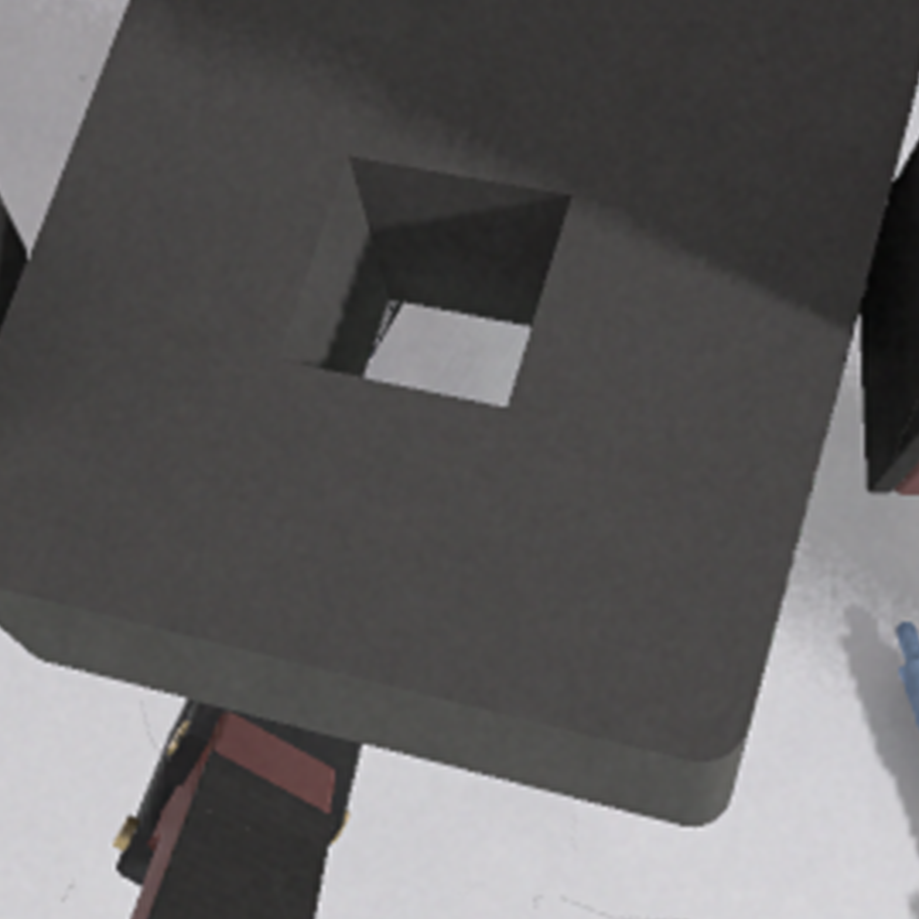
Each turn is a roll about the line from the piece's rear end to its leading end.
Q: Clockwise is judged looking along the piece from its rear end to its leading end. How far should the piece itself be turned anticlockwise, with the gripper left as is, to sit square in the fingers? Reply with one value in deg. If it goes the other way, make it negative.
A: 17
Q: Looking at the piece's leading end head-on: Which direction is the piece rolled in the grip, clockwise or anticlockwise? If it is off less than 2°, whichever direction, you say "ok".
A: Anticlockwise
